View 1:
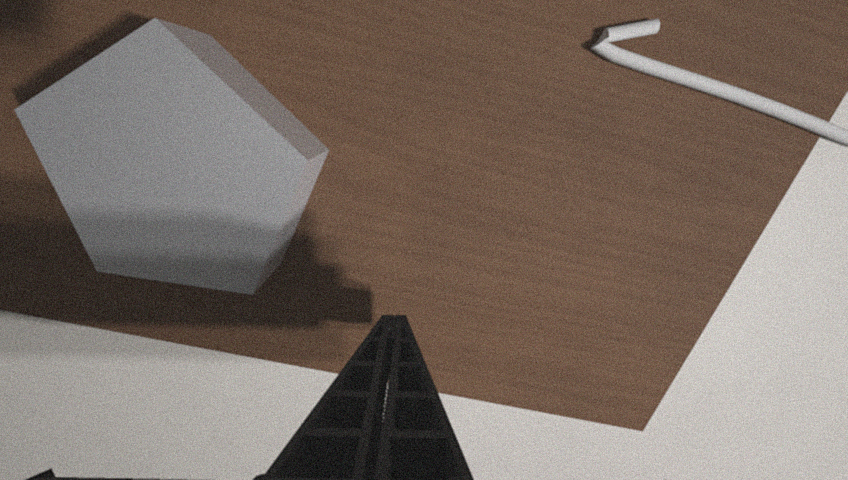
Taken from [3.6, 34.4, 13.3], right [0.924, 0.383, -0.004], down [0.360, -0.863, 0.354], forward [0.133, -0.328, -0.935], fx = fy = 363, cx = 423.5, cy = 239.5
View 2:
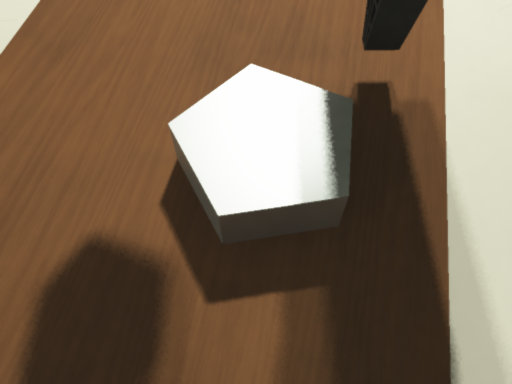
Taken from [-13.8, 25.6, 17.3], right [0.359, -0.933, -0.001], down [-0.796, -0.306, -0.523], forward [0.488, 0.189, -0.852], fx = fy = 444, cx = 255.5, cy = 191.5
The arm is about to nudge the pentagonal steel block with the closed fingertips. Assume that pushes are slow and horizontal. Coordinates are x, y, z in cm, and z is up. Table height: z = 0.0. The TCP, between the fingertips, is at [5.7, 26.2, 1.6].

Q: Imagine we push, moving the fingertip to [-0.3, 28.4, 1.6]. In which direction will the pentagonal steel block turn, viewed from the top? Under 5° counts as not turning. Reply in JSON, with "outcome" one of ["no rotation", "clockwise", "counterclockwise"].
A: {"outcome": "no rotation"}
